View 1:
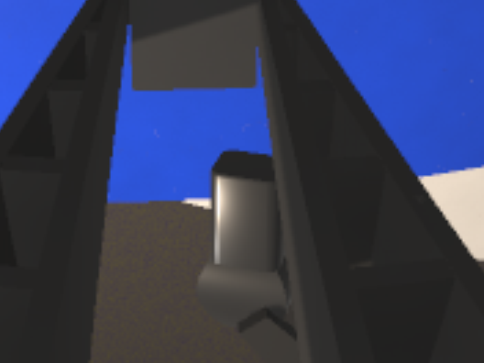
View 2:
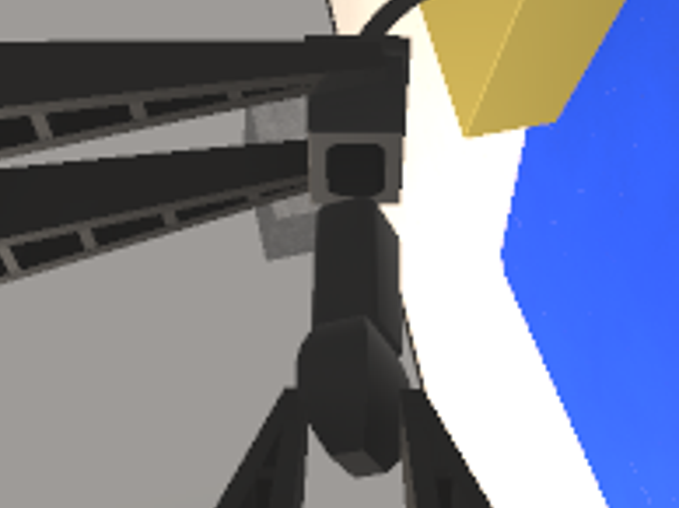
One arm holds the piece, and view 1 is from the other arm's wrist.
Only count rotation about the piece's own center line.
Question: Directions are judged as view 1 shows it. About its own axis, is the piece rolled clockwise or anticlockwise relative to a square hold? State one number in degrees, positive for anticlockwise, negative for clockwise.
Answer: -23
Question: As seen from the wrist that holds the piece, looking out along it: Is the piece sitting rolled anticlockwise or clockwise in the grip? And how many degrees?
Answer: 23° anticlockwise
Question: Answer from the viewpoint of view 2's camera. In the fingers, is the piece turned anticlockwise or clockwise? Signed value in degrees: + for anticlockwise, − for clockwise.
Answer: 23
